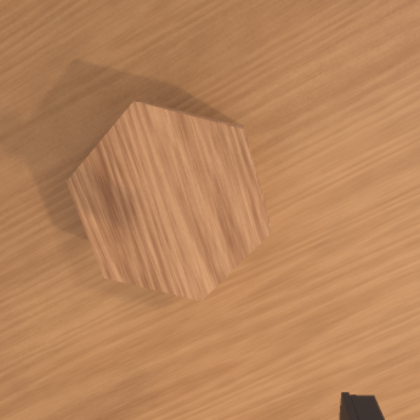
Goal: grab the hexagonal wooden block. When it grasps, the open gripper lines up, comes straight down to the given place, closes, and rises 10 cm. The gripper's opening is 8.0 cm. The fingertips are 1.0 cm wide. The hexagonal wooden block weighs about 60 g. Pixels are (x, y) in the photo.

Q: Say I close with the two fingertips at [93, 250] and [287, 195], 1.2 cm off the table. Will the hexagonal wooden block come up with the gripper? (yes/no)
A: yes
